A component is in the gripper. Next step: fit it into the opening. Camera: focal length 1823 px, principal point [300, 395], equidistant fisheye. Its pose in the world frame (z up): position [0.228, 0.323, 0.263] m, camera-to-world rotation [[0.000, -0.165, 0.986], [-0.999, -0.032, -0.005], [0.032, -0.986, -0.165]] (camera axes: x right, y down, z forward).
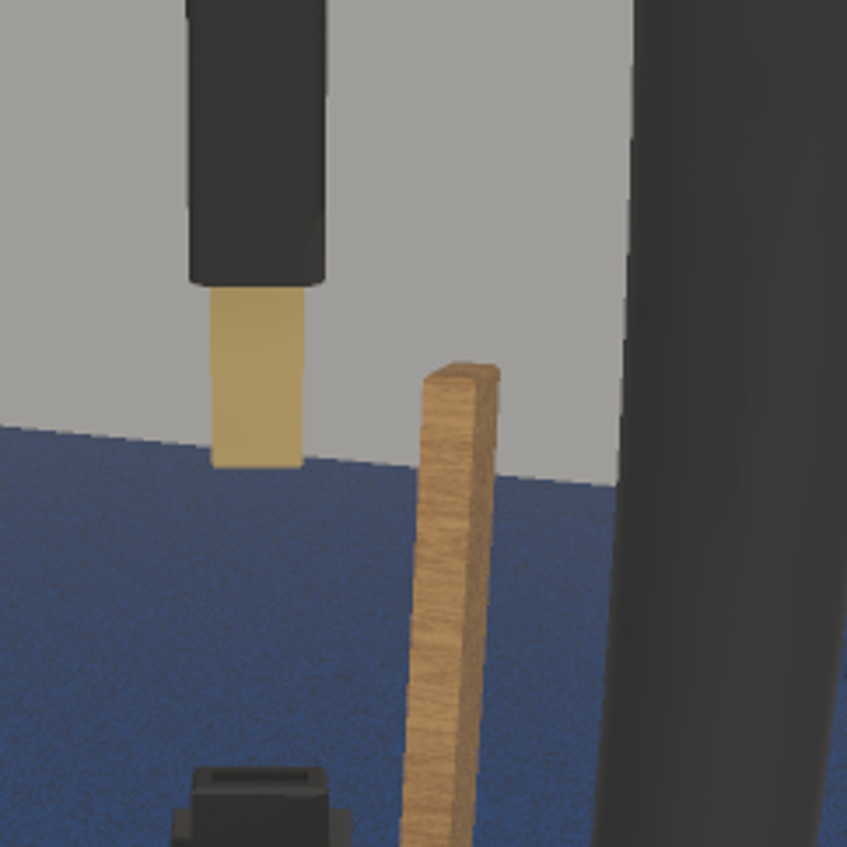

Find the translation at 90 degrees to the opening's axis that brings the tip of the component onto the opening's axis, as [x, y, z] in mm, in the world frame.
[1.8, 0.0, 0.0]

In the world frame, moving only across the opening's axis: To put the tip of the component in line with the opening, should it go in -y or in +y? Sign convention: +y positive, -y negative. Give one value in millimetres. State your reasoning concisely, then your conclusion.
Move right ≈ 0.0 mm, along [0.02, -1.00, 0.03]
Move away from the camera ≈ 1.8 mm, along [1.00, 0.02, 0.00]
y: 0.0 × -1.0 + 1.8 × 0.02 = 0.0 mm
Answer: 0.0

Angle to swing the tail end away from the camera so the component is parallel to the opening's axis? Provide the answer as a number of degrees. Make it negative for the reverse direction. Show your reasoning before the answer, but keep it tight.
If it were straight, the component would be seen about 78° from end-on
It's seen about 68° from end-on
Its tail end leans 78 - 68 = 10° toward the camera, so its tip points away from the camera
Answer: 10

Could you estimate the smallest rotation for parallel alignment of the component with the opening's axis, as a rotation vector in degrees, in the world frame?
[0, 10, 0]

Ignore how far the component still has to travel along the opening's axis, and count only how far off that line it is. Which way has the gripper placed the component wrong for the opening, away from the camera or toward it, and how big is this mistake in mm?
Toward the camera, 1.8 mm.

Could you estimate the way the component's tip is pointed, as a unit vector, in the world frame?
[0.17, -0.03, -0.98]

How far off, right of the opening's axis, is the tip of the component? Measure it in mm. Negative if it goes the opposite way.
0.0
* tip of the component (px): [257, 463]
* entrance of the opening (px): [259, 776]
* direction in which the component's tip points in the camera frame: [-0.01, 0.94, 0.33]
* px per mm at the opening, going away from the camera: 5.8
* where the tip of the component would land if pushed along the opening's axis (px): [259, 787]
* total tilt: 10°
